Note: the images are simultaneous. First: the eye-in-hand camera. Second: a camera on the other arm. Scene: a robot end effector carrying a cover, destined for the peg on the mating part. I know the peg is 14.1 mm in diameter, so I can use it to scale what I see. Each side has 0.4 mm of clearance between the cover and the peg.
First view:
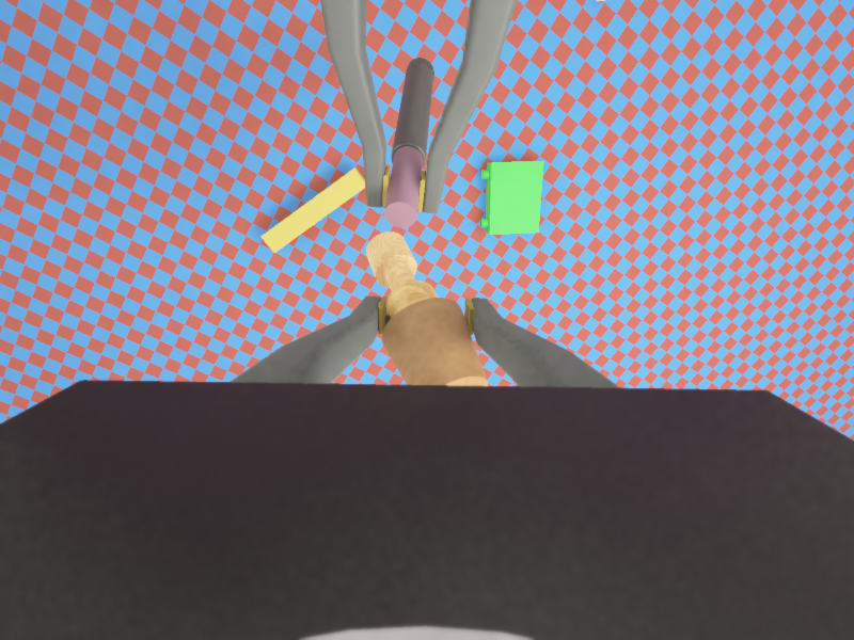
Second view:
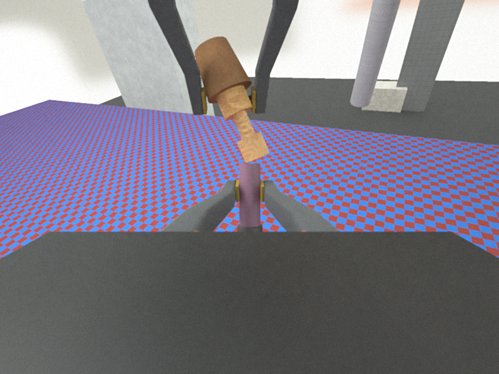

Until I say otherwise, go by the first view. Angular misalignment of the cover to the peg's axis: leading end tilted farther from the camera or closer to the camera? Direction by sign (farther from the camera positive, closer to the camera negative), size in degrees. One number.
8
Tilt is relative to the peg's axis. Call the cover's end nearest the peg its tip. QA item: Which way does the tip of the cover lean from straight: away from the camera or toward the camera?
The tip leans 8° away from the camera.
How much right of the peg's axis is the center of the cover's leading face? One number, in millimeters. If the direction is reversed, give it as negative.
-4.3
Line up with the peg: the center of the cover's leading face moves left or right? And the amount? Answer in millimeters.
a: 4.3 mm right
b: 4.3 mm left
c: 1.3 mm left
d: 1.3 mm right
a
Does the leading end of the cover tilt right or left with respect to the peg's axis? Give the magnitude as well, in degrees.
23 degrees left
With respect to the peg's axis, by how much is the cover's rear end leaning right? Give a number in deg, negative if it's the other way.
23
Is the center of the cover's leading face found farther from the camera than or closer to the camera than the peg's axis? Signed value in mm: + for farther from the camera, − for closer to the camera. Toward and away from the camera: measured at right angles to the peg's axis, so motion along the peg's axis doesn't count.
16.3
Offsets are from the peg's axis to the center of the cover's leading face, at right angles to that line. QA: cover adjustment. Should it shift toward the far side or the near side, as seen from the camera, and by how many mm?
Near side, 16.3 mm
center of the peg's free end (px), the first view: (400,215)
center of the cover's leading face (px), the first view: (385,248)
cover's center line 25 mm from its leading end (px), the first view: (403,285)
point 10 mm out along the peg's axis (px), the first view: (398,231)
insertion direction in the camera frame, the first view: [0.05, -0.82, 0.57]
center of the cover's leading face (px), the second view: (257,158)
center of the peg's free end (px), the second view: (249,163)
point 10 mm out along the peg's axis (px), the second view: (249,148)
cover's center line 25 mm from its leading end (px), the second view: (243,125)
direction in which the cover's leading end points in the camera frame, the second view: [0.39, 0.91, 0.15]
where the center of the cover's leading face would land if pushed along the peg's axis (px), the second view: (257,164)
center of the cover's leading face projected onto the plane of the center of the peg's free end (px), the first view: (387,240)
